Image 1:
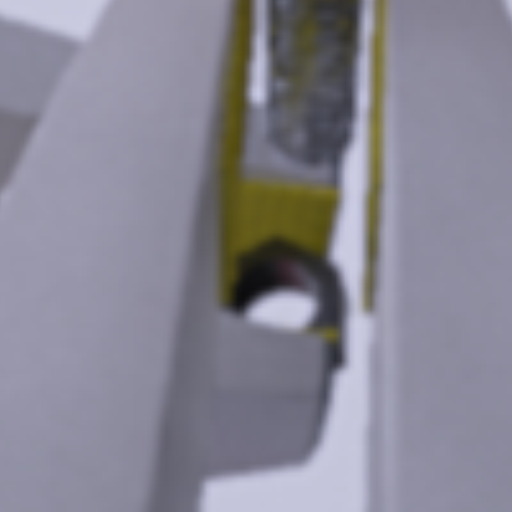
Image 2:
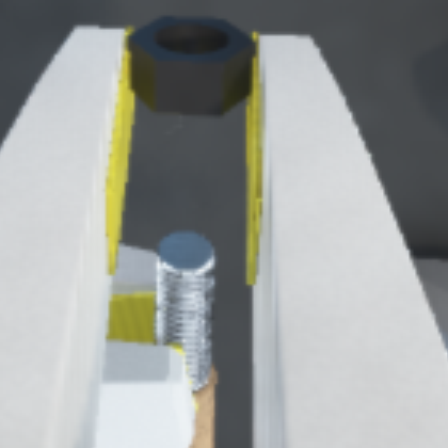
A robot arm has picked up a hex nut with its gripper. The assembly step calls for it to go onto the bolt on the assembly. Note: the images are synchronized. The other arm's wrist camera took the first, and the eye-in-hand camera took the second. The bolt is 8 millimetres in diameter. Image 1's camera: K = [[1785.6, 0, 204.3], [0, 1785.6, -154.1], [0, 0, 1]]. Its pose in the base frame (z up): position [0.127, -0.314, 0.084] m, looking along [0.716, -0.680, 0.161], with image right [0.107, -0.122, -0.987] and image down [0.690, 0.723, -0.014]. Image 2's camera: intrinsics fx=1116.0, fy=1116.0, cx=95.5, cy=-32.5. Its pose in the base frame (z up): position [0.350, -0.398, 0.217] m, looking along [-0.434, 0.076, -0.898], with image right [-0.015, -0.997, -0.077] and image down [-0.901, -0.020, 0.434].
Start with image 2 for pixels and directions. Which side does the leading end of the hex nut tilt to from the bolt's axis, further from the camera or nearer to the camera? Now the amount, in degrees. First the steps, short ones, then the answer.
If it were straight, the hex nut would be seen about 53° from end-on
It's seen about 64° from end-on
Its back end leans 64 - 53 = 11° further from the camera, so its leading end points nearer to the camera
Answer: Nearer, 11°
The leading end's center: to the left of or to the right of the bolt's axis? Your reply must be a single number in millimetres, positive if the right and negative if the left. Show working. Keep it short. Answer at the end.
Leading end at [189, 91], bolt at [185, 250]
Gap along the axis ≈ 28.5 mm
Pushed straight on, it lands at [185, 268]
Its miss has a component of 0.2 px to the left
Scale that way ≈ 7.65 px/mm
Offset = 0.2 / 7.65 = 0.0 mm
Answer: 0.0
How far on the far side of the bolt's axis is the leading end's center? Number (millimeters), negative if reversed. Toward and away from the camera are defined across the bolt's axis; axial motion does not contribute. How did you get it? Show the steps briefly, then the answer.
Image 2: leading end at [189, 91], bolt at [185, 250]
Image 1: leading end at [271, 299], bolt at [309, 131]
Let g be the gap along the axis, d the offset away from image 2's camera, and s the offset to the right in image 2
s ≈ 0.0 mm
In image 2 it looks 18.0 mm out along the axis: 0.71 g + 0.7 d = 18.0
In image 1 it looks -3.1 mm across the axis (right is positive): 1.0 d + 0.04 s = -3.1
Solving: g = 28.4 mm, d = -3.1 mm
Answer: -3.1
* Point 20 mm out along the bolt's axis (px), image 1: [305, 255]
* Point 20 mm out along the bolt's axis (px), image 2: [188, 132]
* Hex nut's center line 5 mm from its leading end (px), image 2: [190, 52]
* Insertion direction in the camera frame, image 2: [0.02, 0.86, 0.51]
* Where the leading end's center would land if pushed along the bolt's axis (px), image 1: [273, 128]
